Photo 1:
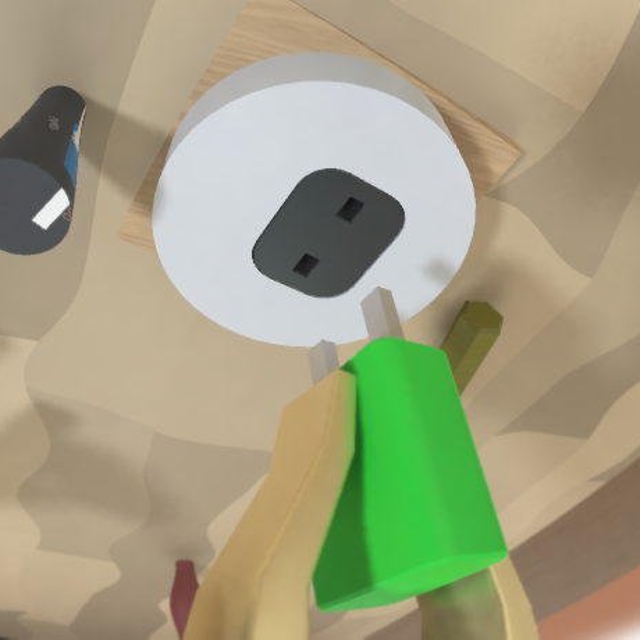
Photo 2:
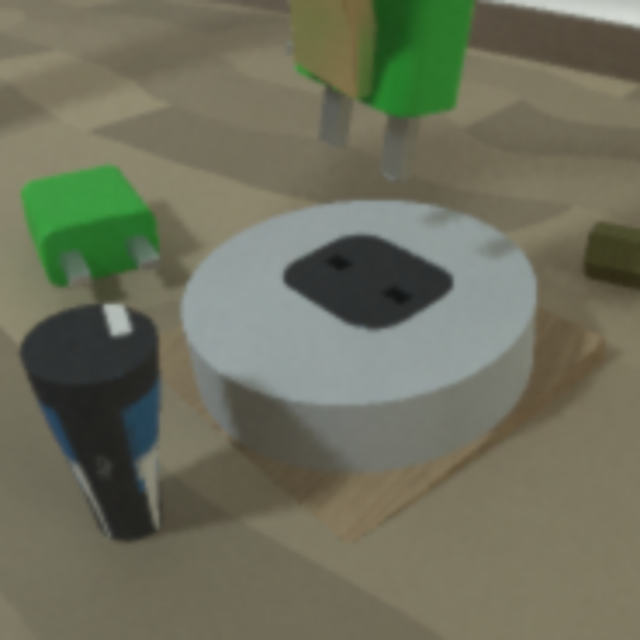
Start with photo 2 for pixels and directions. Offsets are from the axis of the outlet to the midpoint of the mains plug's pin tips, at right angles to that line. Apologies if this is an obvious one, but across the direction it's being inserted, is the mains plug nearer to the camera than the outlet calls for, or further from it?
further

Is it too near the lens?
No

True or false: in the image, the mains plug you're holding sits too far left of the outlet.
False

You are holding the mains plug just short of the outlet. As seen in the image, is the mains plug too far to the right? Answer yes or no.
Yes

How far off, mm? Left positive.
-1.1 mm

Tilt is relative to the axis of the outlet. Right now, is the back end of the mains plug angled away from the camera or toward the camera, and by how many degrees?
Away from the camera, 3 degrees

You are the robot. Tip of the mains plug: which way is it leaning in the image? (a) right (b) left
b

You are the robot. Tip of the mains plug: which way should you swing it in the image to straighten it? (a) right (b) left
a

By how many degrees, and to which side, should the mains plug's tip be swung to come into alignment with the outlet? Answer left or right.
11 degrees, right
